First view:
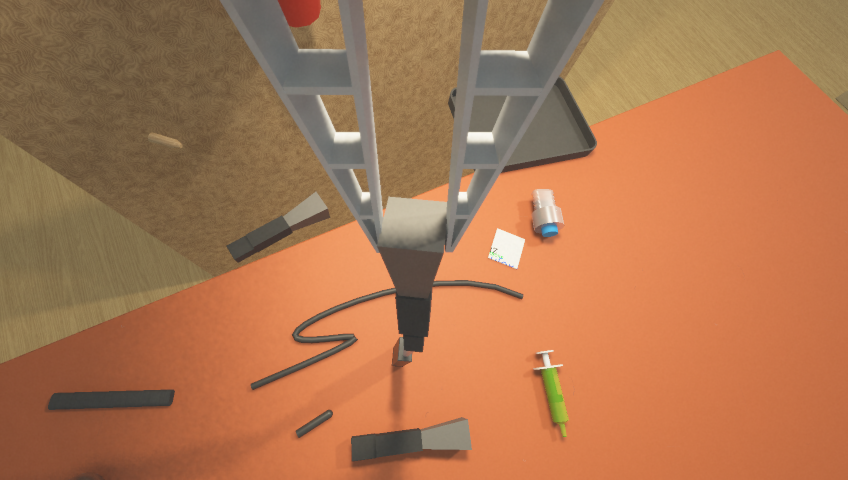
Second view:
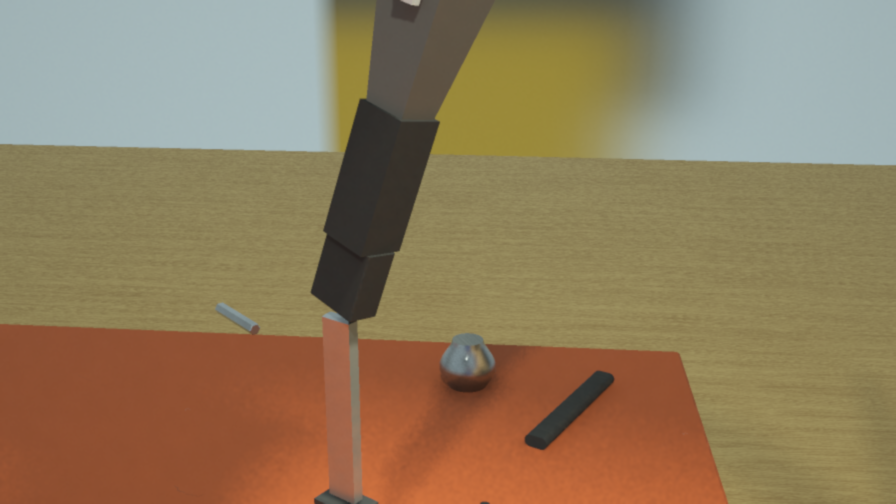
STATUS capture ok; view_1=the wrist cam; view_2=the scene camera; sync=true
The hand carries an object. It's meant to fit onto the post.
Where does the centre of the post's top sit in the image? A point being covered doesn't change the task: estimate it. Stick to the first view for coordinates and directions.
[414, 340]
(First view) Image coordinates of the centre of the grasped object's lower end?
[415, 337]
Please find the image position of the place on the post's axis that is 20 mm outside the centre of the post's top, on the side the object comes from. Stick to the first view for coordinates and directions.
[418, 336]
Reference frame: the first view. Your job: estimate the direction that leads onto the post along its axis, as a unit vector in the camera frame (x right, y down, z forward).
[-0.13, 0.37, 0.92]
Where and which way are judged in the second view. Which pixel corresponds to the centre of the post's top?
[339, 315]
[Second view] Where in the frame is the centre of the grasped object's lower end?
[342, 304]
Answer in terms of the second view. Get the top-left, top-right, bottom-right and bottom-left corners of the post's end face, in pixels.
[326, 313], [330, 311], [353, 318], [348, 320]
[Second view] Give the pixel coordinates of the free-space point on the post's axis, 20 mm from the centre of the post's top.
[337, 253]
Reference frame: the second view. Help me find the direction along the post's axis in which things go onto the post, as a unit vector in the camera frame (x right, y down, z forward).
[0.00, 0.95, 0.32]
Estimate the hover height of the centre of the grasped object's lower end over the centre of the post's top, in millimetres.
4.0 mm
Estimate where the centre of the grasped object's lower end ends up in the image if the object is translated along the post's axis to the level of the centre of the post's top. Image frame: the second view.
[343, 317]
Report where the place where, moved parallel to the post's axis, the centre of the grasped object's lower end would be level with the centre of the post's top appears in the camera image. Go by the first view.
[414, 337]
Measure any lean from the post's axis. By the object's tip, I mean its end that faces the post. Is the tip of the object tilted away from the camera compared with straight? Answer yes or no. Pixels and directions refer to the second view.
yes
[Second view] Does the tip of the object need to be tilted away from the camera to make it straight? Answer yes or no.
no
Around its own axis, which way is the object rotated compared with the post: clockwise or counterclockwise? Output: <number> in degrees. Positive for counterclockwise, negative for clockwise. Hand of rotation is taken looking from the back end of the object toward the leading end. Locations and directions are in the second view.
-4
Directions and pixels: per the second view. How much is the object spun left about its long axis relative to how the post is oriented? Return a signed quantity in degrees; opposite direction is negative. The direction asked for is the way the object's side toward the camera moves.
4
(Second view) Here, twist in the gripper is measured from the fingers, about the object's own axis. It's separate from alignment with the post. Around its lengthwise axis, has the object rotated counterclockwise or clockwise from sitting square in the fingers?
Clockwise
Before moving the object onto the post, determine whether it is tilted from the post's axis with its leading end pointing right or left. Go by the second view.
Left
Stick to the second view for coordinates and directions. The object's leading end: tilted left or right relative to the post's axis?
Left
